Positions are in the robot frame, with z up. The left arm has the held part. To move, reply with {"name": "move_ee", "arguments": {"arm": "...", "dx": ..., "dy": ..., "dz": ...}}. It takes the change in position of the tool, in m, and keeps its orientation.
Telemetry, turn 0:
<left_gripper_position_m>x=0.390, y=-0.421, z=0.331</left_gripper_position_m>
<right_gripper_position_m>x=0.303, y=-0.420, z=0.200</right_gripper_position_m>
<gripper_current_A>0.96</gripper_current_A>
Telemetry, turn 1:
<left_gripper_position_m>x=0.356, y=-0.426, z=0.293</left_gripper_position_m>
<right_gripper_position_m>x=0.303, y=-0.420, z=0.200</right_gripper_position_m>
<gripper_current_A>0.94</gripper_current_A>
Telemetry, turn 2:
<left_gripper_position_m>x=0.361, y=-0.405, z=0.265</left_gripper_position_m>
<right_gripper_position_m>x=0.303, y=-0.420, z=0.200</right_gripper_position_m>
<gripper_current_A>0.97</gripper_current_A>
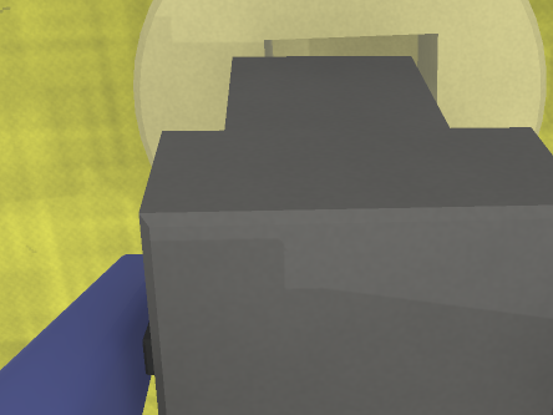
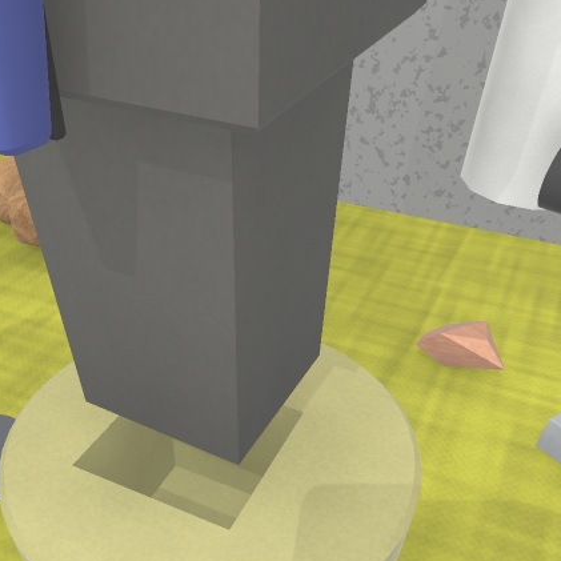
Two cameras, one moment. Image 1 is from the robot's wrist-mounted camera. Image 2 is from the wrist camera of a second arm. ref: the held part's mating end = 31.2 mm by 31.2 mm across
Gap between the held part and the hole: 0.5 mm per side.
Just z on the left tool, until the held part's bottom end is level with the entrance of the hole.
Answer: {"name": "move_ee", "arguments": {"arm": "left", "dx": 0.000, "dy": 0.000, "dz": -0.009}}

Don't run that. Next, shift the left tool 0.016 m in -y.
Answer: {"name": "move_ee", "arguments": {"arm": "left", "dx": 0.000, "dy": -0.016, "dz": 0.000}}
